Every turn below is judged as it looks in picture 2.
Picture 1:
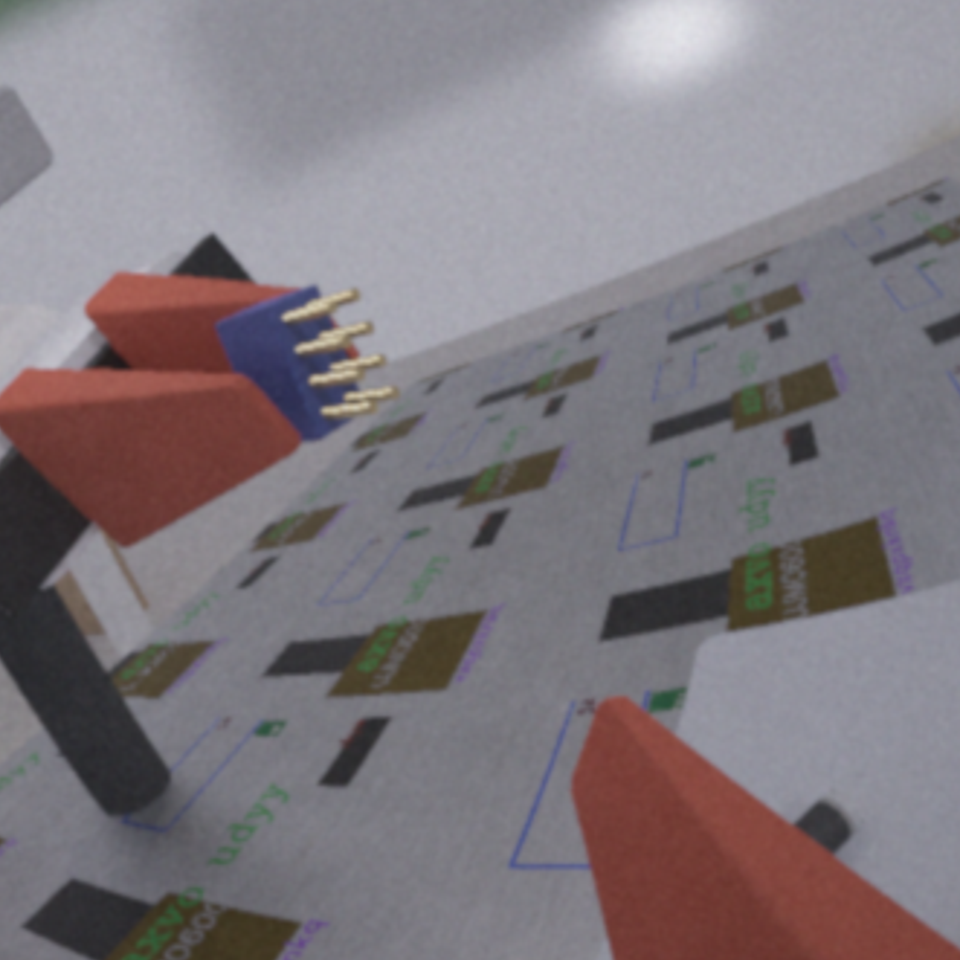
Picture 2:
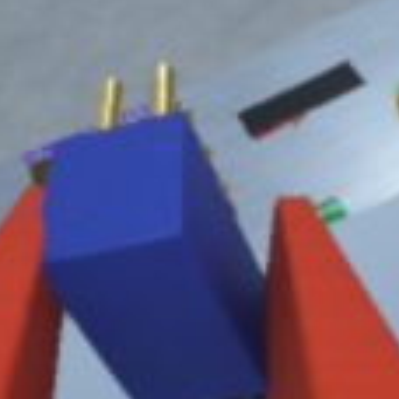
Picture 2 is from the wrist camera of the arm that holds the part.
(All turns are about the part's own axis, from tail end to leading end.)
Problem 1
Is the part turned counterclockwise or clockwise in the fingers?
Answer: Counterclockwise
